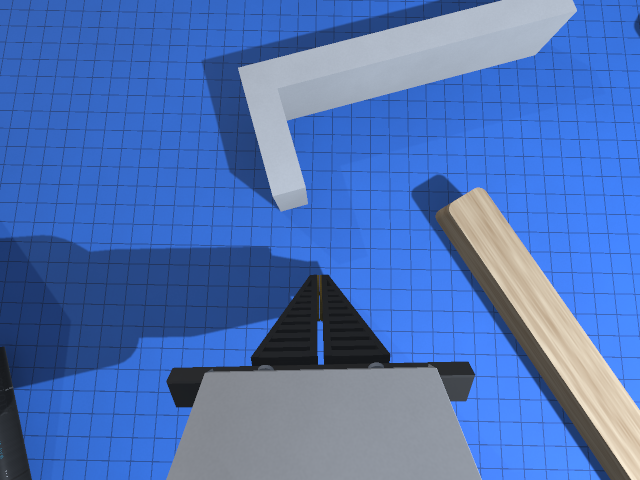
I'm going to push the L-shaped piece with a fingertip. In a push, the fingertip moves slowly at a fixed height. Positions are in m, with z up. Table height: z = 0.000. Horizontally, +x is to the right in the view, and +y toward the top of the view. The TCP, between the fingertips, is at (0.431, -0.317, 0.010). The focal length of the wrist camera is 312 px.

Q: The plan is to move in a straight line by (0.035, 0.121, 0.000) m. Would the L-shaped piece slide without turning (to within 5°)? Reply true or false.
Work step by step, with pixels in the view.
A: The push goes from (319, 278) to (383, 55).
In the view, it goes mostly up.
The center of mass is at (374, 81). Projected to the push's height, it's at (373, 87).
The push's line passes through the center of mass.
Pushing up, through the center of mass, slides it with almost no turn.
Answer: true

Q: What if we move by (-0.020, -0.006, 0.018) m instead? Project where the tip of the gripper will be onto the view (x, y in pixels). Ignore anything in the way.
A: (272, 293)

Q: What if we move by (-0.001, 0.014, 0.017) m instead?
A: (317, 247)

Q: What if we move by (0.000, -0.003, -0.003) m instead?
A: (320, 285)

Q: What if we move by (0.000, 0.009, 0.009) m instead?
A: (319, 259)
